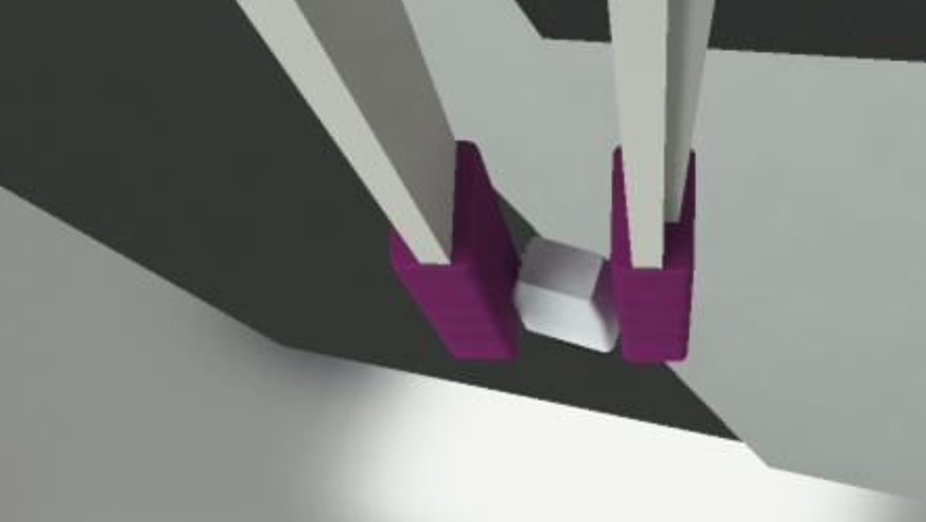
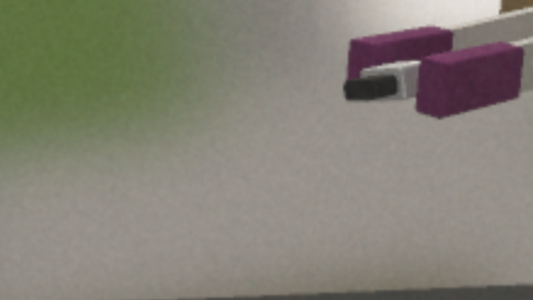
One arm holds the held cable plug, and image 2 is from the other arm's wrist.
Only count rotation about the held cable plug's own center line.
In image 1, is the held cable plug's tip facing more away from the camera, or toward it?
Away
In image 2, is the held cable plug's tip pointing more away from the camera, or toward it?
Toward
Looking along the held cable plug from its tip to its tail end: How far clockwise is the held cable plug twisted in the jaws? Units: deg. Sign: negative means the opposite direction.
-16
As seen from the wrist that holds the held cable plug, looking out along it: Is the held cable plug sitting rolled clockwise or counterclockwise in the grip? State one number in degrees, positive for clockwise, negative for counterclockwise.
+16
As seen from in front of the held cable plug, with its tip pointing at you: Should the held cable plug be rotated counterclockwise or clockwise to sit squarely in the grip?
Clockwise
